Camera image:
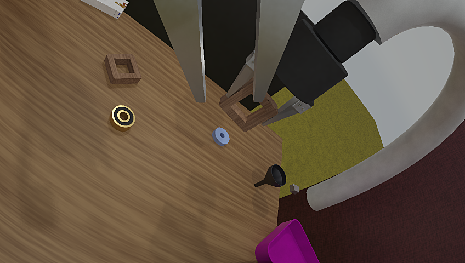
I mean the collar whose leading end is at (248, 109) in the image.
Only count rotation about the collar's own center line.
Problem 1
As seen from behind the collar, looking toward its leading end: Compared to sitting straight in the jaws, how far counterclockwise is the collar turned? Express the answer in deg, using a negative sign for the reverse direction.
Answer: 9.1

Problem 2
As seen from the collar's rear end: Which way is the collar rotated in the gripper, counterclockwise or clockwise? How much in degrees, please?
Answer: counterclockwise, 9.1 deg

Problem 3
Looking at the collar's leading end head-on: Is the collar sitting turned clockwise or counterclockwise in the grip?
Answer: clockwise

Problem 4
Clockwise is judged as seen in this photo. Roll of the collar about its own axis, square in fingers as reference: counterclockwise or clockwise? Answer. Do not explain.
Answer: clockwise
